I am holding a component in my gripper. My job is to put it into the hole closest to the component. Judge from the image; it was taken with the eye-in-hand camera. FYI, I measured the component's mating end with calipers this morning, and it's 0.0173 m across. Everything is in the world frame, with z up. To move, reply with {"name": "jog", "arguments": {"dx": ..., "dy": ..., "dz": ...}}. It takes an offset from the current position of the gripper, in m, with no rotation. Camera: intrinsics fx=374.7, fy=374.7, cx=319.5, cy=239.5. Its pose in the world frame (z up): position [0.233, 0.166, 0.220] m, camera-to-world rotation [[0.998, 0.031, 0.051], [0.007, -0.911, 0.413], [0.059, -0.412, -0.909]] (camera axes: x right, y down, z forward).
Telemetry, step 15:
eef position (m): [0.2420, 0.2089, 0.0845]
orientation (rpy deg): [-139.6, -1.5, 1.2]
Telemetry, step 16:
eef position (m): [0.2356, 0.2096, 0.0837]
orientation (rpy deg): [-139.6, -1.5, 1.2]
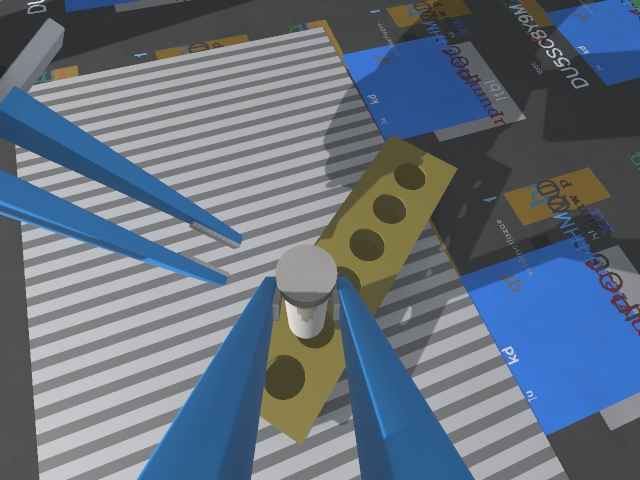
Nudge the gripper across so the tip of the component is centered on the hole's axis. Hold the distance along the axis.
{"name": "jog", "arguments": {"dx": 0.0045, "dy": -0.0015, "dz": 0.0000}}

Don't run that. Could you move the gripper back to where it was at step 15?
{"name": "jog", "arguments": {"dx": 0.0064, "dy": -0.0007, "dz": 0.0008}}

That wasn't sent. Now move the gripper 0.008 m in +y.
{"name": "jog", "arguments": {"dx": 0.0000, "dy": 0.0080, "dz": 0.0000}}
